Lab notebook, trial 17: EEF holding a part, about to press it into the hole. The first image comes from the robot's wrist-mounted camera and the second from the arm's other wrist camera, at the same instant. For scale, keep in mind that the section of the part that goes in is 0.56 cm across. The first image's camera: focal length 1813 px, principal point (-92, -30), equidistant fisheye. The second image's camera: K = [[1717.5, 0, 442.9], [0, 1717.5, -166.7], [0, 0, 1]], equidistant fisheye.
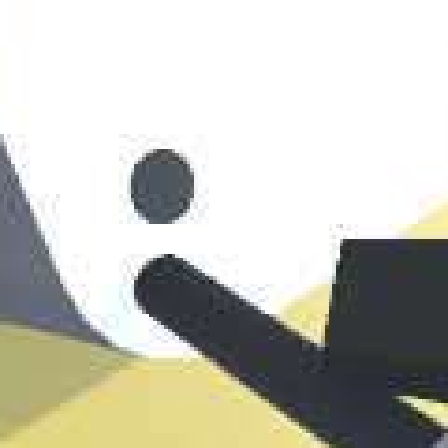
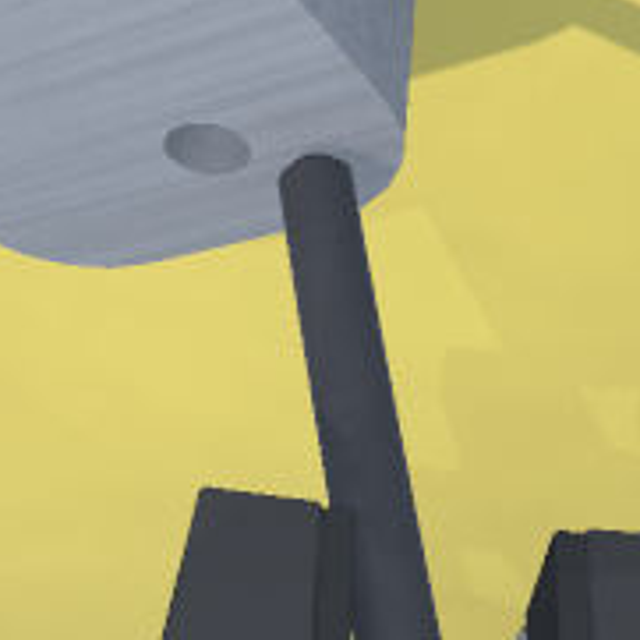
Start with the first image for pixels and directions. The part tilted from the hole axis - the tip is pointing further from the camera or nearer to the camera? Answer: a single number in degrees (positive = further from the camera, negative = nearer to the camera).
1
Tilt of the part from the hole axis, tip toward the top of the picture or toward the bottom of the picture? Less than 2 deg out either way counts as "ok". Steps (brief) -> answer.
Tip at (158, 281)
30 mm back along its center line: (346, 410)
If it were straight, that would be at (372, 316)
The difference has a component of 96.7 px toward the bottom of the picture
At about 14.07 px/mm, that's 96.7 / 14.07 = 6.9 mm
Its rear end leans asin(6.9 / 30) = 13° that way, so its tip points toward the top of the picture
So: up
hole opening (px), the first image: (162, 186)
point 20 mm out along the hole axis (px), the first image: (296, 196)
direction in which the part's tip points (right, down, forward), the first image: [-0.33, -0.16, 0.93]
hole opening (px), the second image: (207, 149)
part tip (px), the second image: (313, 167)
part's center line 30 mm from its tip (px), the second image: (378, 539)
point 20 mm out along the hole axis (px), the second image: (170, 382)
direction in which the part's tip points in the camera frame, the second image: [-0.18, -0.71, 0.68]
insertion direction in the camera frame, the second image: [0.05, -0.69, 0.72]
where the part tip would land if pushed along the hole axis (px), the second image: (314, 158)
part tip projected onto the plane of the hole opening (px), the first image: (153, 281)
